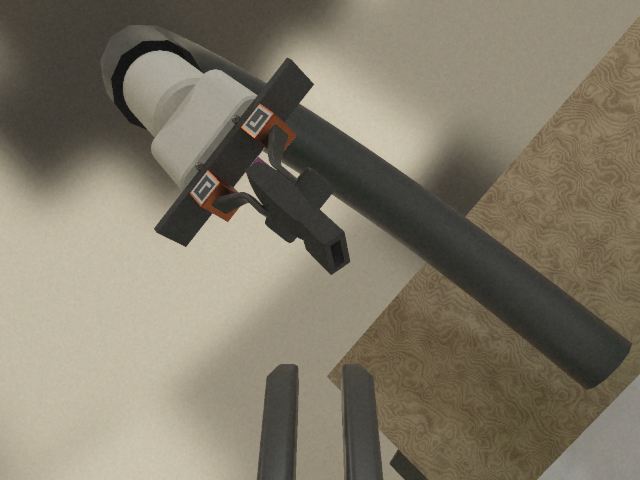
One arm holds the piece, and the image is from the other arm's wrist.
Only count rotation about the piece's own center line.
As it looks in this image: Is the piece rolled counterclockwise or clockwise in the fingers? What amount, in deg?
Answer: Clockwise, 27°
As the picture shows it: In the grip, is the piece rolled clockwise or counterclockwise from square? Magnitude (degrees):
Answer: Clockwise, 27°
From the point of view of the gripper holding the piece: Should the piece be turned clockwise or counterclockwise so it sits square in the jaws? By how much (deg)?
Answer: Clockwise, 27°
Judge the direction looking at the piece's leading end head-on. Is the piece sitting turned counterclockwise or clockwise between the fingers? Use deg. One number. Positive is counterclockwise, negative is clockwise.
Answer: -27
